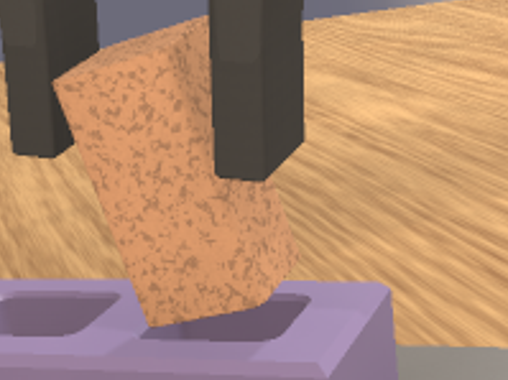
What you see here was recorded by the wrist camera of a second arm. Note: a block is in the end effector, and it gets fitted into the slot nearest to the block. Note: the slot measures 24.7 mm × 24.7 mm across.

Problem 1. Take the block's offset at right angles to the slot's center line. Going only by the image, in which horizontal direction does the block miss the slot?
Rightward
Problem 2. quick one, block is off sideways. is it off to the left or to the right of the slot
to the right
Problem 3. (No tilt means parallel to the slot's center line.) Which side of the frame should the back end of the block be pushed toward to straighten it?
Right
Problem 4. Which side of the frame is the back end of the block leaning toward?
Left
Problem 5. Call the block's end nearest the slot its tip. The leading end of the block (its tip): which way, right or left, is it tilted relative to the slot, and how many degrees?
Right, 15°
